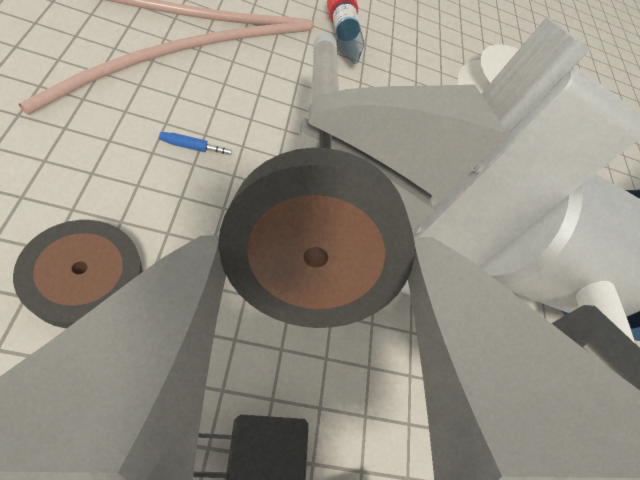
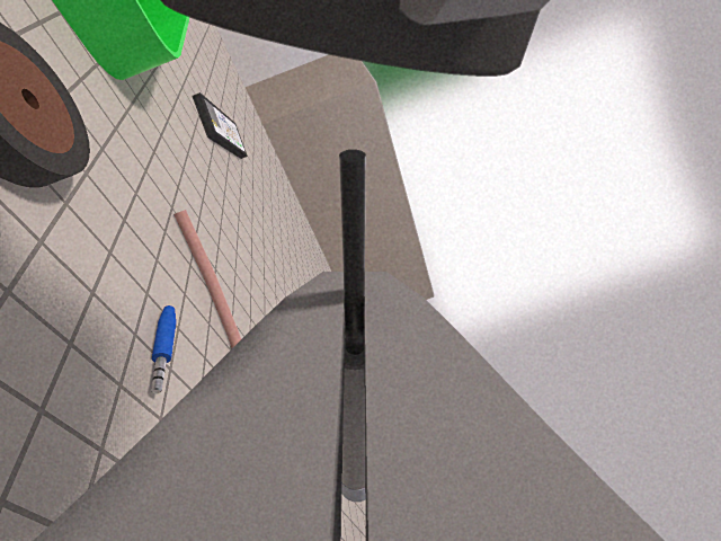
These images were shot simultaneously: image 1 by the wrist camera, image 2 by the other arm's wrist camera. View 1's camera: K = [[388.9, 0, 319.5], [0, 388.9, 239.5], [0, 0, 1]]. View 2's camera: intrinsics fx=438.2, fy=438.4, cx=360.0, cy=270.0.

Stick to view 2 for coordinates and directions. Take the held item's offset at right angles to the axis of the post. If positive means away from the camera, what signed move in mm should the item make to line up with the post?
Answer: -1.8 mm

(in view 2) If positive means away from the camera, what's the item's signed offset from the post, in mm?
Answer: +1.8 mm

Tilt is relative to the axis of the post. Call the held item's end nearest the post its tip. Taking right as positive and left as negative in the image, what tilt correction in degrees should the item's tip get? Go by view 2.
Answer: 11°

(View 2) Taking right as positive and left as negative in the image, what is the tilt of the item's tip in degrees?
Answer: -11°

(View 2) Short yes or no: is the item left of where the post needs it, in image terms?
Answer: Yes

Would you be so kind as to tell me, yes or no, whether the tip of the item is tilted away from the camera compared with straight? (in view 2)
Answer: No

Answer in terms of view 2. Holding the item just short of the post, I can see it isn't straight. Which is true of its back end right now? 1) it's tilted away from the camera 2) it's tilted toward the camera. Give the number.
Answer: 1

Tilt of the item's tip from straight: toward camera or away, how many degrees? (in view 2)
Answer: Toward, 8°
